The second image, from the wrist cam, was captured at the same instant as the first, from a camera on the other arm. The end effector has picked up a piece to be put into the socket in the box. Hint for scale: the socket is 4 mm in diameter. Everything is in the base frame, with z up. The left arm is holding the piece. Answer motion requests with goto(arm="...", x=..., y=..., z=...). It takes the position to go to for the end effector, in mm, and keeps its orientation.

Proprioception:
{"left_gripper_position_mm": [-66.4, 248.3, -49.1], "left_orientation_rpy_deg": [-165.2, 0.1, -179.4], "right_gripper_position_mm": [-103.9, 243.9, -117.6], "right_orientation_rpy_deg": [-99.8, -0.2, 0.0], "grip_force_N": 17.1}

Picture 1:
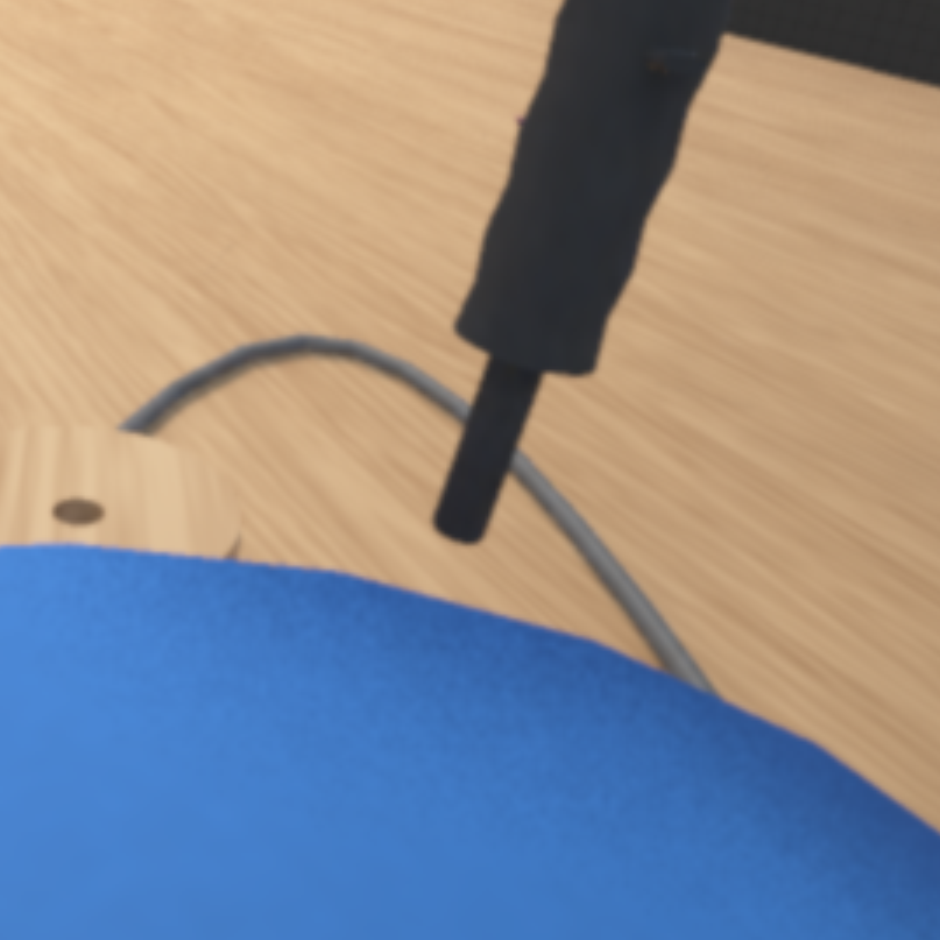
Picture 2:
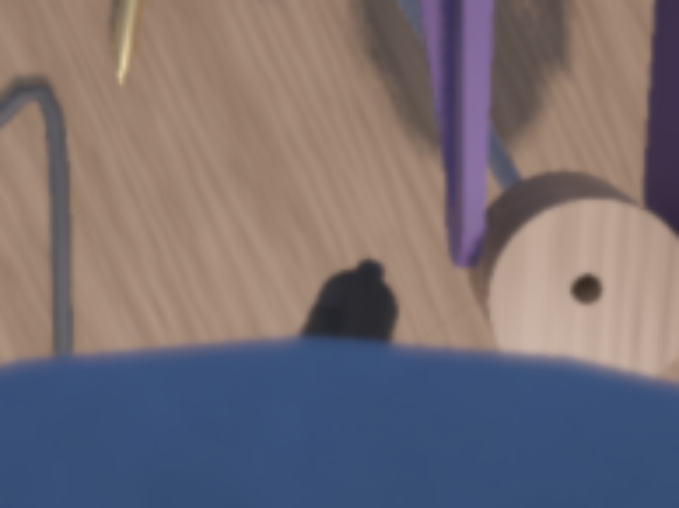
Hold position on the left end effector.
goto(arm="left", x=-66.4, y=248.3, z=-49.1)
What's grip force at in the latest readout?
17.1 N
